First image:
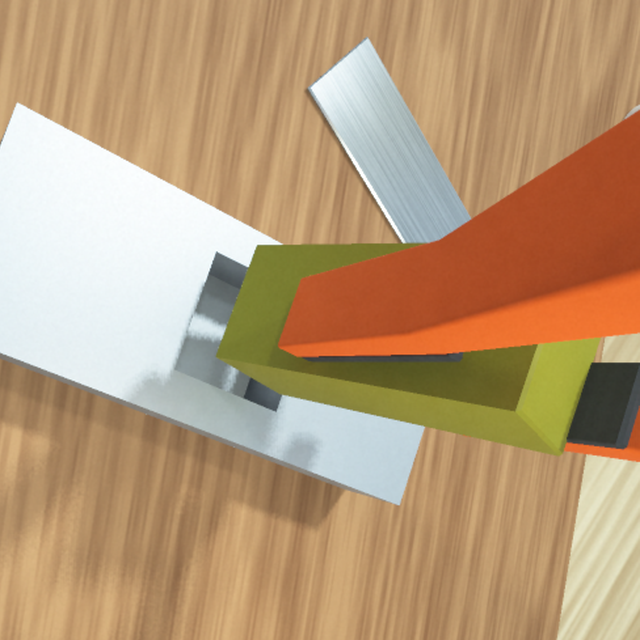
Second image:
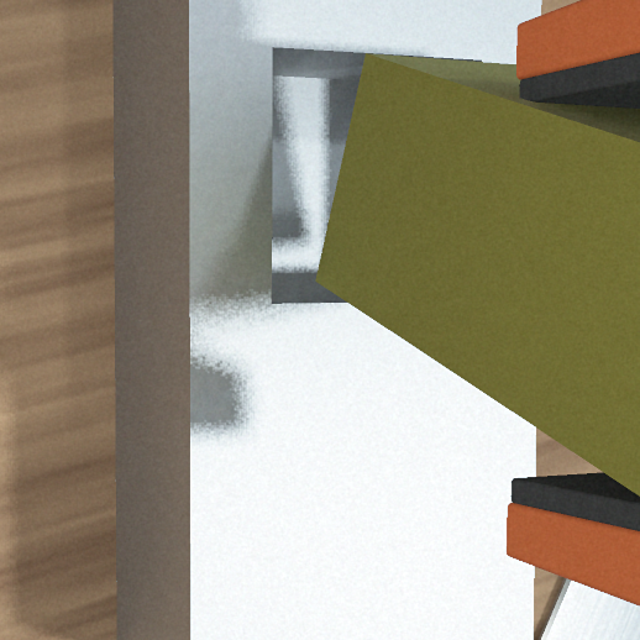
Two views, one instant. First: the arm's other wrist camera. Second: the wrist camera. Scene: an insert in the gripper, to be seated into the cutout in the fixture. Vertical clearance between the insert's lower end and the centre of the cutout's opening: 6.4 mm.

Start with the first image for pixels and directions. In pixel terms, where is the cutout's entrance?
(247, 333)
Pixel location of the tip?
(267, 323)
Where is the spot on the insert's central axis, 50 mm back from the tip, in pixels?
(558, 356)
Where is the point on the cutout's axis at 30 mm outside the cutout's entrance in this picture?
(344, 326)
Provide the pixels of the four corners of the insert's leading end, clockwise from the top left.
(255, 248), (312, 295), (278, 391), (215, 355)
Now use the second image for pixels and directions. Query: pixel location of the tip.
(434, 173)
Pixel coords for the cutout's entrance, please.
(379, 178)
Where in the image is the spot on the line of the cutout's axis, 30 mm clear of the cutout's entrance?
(600, 146)
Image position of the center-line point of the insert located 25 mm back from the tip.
(611, 252)
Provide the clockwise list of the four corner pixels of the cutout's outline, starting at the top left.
(272, 47), (482, 60), (479, 300), (272, 303)
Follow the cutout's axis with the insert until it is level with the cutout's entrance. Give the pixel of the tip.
(395, 179)
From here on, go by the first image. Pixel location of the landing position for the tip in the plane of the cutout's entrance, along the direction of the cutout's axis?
(250, 325)
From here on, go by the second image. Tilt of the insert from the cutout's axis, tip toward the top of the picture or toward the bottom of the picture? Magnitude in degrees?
up, 20°
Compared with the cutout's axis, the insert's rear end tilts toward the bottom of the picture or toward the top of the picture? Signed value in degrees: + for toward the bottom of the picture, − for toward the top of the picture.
20
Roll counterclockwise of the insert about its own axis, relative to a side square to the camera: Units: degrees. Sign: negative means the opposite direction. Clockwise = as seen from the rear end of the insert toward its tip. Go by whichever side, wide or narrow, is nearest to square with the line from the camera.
17
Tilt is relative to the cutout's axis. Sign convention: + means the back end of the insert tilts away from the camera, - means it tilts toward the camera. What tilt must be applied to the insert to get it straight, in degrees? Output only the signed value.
+4
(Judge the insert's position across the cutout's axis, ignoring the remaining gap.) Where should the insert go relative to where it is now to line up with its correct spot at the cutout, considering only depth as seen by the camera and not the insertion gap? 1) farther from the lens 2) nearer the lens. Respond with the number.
2
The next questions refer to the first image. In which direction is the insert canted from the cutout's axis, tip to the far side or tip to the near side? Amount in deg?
near side, 18°
